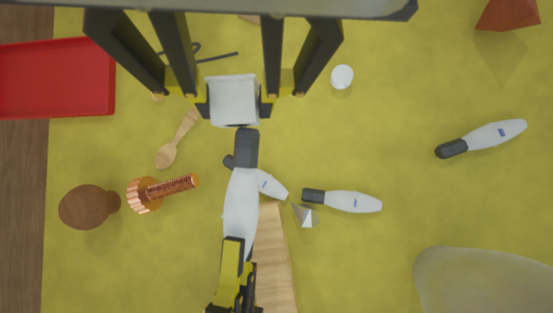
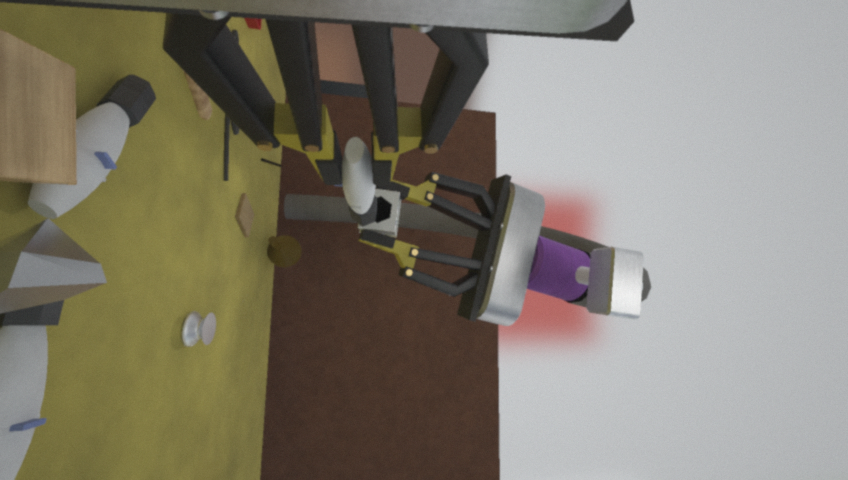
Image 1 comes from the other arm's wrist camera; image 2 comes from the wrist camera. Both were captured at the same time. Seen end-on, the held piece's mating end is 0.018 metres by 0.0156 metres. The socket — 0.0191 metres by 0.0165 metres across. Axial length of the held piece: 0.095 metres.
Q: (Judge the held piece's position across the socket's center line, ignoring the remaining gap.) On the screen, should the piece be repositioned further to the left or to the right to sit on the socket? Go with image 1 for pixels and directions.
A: It should be repositioned further to the left.

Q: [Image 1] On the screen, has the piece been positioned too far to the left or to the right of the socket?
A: It has been positioned too far to the right.

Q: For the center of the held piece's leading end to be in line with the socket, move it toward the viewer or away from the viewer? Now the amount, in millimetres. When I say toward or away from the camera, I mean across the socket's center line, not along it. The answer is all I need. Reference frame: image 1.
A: 8 mm toward

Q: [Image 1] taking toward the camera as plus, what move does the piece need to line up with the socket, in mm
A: +8 mm

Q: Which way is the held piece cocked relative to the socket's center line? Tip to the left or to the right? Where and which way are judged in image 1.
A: Right

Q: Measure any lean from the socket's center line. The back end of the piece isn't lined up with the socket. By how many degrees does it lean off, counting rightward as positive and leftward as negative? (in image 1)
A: -8°
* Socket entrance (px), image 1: (237, 125)
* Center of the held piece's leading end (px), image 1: (248, 128)
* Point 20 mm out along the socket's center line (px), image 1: (239, 155)
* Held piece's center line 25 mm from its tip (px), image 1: (245, 163)
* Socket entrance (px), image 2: (379, 209)
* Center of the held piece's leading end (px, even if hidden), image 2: (364, 215)
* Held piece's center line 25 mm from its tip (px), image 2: (362, 203)
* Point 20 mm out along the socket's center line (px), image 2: (377, 204)
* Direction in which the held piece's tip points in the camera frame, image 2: [-0.13, 0.20, 0.97]
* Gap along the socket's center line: 2 mm
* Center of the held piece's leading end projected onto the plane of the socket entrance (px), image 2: (364, 215)
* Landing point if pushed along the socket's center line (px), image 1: (247, 126)

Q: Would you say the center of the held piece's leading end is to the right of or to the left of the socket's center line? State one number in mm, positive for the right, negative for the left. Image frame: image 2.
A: -9

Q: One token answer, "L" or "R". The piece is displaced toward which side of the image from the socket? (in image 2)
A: L

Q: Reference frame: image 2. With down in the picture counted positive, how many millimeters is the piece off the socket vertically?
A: 4 mm

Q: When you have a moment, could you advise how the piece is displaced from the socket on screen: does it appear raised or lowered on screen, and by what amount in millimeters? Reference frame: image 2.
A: Lowered, 4 mm
